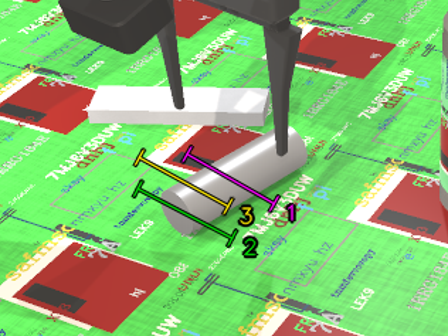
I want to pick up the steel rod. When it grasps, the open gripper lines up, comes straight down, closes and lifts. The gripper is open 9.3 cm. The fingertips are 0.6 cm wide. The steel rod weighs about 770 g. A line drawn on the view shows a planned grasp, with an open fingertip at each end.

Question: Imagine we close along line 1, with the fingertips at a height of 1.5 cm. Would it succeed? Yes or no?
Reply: Yes
